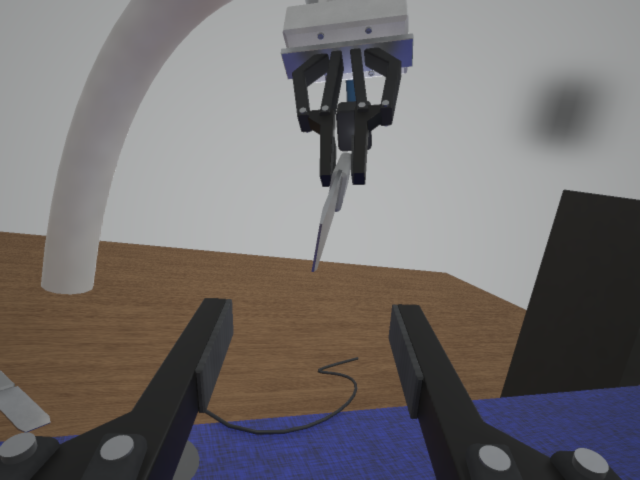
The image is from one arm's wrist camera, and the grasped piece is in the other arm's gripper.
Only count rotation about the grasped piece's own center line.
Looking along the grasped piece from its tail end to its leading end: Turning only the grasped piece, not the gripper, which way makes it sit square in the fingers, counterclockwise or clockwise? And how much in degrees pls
14.7° clockwise

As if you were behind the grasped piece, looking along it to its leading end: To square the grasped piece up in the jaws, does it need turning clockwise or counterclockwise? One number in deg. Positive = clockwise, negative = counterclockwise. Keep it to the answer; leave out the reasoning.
14.7
